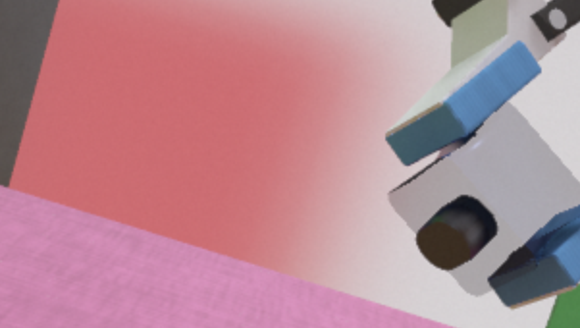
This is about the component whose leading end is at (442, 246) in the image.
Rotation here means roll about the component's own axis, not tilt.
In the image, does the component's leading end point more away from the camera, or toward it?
Toward

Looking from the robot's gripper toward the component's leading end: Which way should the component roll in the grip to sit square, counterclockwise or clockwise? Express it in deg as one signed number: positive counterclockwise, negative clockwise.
4.6

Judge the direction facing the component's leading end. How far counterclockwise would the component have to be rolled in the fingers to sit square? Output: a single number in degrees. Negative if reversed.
-4.6
